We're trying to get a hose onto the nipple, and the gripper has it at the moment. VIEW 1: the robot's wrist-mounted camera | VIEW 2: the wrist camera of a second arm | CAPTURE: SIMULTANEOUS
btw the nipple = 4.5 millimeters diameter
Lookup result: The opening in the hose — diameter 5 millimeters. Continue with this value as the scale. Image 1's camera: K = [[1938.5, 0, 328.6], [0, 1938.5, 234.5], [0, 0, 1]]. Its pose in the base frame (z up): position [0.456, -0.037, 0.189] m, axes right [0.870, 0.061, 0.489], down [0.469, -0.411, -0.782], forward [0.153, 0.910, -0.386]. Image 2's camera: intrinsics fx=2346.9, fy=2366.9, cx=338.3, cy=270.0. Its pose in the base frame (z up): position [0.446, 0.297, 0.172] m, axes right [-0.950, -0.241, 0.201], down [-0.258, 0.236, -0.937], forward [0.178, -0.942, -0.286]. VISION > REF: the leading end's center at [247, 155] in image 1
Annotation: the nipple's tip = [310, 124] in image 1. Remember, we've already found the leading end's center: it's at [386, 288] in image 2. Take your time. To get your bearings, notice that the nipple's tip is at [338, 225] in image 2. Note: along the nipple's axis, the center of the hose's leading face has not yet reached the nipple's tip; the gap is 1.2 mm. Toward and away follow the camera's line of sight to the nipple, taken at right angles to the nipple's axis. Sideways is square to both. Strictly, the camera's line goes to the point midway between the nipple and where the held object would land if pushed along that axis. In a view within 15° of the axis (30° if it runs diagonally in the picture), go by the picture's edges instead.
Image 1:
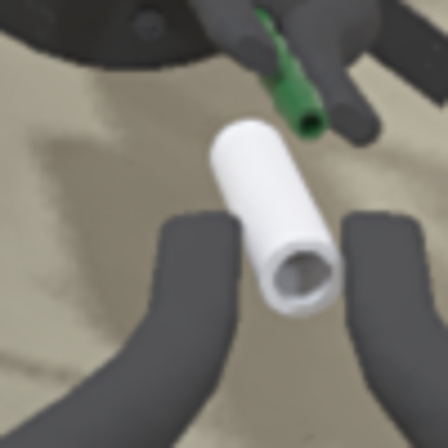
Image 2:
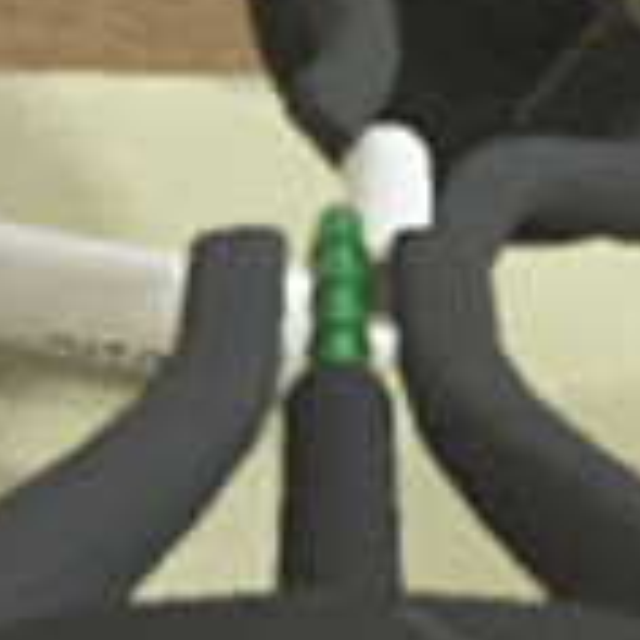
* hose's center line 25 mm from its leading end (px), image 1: [301, 274]
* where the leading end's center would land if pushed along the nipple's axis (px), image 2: [386, 295]
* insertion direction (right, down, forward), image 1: [-0.24, -0.42, 0.88]
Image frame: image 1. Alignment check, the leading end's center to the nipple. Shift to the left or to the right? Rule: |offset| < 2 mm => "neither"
right
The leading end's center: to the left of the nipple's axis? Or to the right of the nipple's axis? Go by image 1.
left
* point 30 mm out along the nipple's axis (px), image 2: [338, 84]
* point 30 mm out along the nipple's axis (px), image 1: [395, 260]
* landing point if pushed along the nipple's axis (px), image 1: [244, 150]
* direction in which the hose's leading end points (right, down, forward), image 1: [-0.21, -0.43, 0.88]
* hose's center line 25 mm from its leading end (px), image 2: [384, 169]
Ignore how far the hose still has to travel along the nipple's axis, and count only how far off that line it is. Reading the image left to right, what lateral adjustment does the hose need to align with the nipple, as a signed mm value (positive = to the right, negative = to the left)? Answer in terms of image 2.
-3 mm
